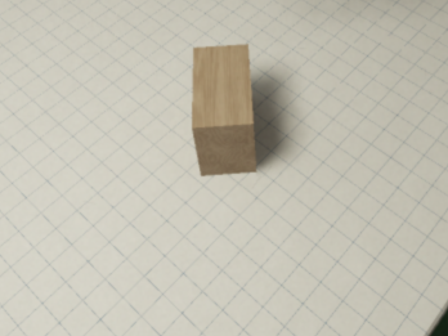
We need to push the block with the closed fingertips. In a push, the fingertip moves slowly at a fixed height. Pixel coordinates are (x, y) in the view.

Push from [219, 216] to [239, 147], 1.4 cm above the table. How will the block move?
It slides, and turns counterclockwise by about 10° (seen from above).
